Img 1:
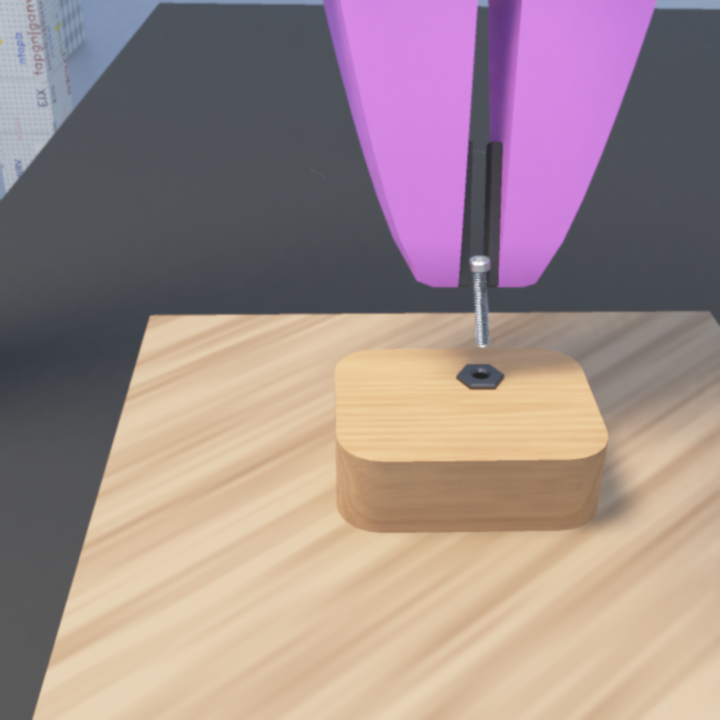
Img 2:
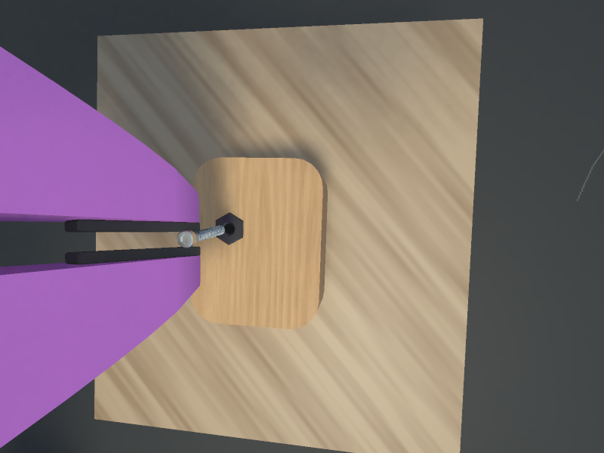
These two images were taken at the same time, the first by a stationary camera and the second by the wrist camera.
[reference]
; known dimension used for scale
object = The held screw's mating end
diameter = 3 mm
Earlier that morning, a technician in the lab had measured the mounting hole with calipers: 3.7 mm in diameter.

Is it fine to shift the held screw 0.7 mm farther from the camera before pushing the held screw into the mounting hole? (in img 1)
Not yet. Swing the held screw's back end 6° right and 3° closer to the camera, pivoting on its tip. Then make that move, and push it straight in.
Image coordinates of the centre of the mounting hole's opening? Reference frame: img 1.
(480, 373)
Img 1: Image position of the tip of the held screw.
(482, 344)
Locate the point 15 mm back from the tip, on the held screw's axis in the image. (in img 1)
(480, 283)
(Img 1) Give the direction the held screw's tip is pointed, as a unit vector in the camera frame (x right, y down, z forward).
[0.09, 0.89, 0.45]
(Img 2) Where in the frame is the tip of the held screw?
(220, 229)
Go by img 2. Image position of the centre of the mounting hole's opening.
(228, 228)
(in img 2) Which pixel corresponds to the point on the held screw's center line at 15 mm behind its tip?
(195, 236)
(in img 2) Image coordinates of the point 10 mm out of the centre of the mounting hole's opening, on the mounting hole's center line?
(216, 229)
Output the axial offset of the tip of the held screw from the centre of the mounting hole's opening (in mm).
8.2
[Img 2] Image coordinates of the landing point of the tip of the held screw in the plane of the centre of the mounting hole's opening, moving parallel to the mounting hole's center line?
(230, 229)
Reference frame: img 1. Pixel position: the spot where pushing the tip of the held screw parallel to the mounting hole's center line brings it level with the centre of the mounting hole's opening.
(480, 375)
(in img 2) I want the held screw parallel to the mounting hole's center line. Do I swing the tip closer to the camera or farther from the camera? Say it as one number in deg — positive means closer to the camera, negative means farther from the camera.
-5
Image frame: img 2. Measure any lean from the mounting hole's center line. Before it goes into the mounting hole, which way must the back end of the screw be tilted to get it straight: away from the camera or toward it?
The back end must be tilted 5° toward the camera.
